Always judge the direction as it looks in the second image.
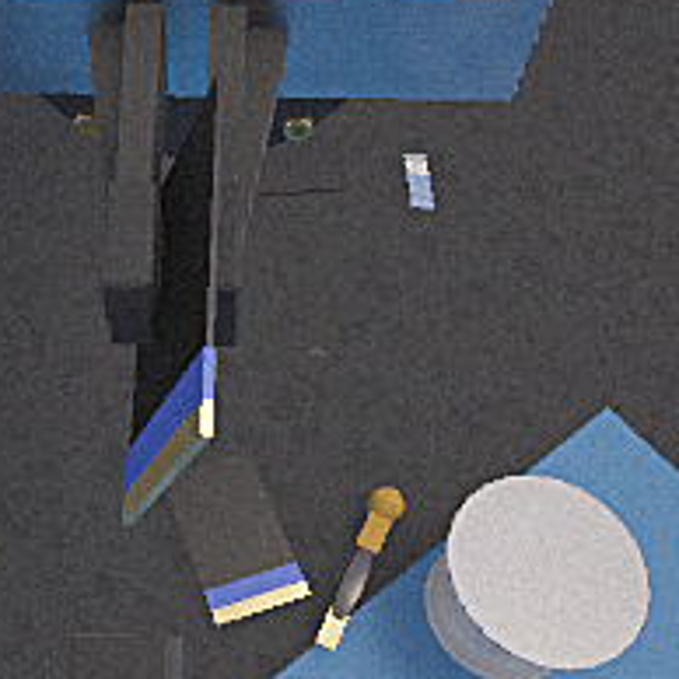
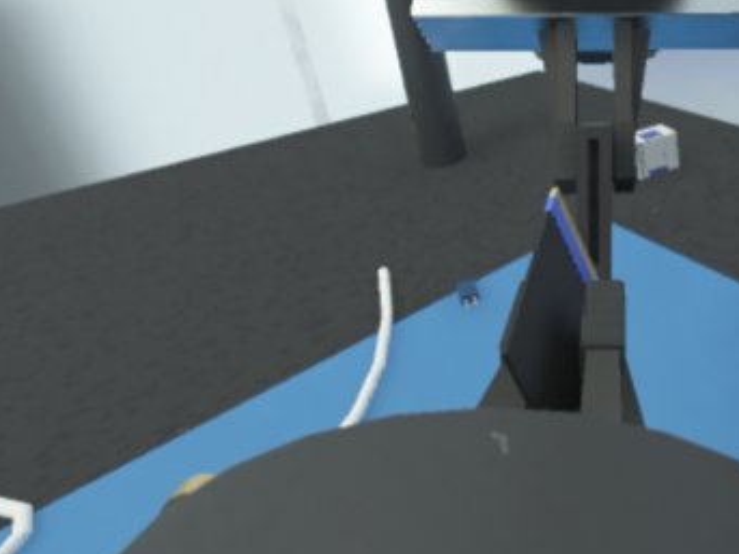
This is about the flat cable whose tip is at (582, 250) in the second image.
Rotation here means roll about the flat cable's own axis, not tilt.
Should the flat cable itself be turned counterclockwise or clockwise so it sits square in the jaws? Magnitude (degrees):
22° clockwise
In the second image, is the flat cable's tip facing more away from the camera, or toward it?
Away
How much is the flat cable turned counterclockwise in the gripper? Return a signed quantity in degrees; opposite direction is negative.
22
